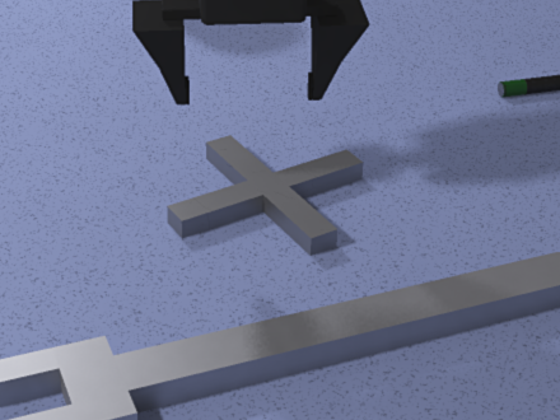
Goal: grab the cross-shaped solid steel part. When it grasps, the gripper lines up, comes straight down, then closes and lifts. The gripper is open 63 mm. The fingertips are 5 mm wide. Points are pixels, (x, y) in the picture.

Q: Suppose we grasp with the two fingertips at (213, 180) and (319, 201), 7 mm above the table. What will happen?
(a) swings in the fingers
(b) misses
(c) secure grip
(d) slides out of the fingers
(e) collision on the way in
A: c
